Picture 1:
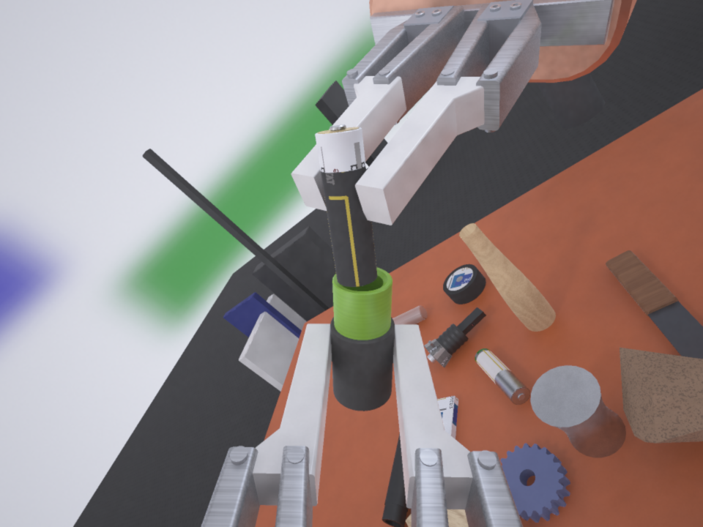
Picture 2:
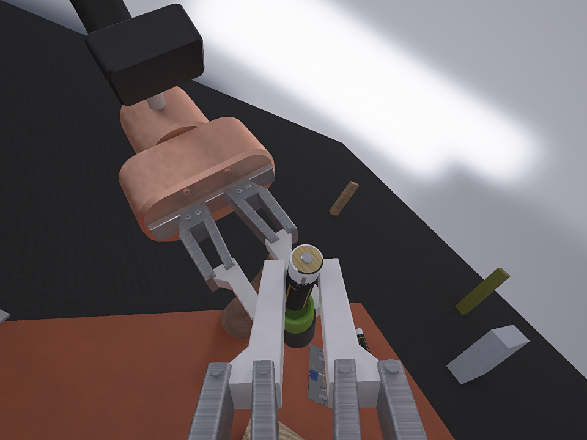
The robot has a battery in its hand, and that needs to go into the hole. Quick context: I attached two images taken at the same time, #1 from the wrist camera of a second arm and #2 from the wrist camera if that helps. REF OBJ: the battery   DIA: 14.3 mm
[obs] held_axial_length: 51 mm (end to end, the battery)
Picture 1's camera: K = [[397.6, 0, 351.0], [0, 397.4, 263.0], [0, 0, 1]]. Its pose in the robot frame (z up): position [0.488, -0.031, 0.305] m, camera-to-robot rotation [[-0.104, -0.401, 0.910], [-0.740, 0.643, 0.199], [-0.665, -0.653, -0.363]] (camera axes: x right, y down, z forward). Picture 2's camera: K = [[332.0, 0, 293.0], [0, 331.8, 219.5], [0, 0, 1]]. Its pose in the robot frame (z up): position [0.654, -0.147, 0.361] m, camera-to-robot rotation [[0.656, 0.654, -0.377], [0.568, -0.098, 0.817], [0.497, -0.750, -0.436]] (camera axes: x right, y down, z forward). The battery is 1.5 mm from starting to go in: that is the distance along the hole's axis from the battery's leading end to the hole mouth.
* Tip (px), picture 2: (294, 298)
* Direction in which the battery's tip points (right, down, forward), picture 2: [-0.10, 0.54, 0.84]
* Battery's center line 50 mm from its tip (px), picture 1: (338, 130)
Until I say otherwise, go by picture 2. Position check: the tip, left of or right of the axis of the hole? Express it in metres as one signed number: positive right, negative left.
0.0003
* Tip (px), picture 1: (357, 278)
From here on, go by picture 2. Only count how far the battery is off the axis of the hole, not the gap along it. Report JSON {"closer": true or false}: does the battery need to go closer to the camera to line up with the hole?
{"closer": true}
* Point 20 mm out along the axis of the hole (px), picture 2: (293, 292)
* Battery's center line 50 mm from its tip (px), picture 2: (306, 258)
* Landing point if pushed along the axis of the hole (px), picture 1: (357, 282)
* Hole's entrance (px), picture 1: (362, 278)
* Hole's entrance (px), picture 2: (294, 304)
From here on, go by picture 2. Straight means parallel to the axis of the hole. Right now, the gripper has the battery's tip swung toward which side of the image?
Left
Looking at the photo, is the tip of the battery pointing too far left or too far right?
It's pointing too far left.
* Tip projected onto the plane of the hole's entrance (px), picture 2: (294, 299)
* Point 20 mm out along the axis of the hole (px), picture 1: (362, 226)
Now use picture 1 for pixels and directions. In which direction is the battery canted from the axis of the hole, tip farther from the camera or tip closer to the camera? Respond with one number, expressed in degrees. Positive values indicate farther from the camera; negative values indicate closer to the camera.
-4
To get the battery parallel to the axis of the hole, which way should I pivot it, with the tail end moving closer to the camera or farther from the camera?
Closer
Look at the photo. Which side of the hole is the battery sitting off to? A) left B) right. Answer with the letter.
A
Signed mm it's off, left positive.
1.8 mm
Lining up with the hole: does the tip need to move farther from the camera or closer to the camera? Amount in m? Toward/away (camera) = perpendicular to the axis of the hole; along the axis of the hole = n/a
Farther, 0.0027 m
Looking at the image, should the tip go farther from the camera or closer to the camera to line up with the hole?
Farther
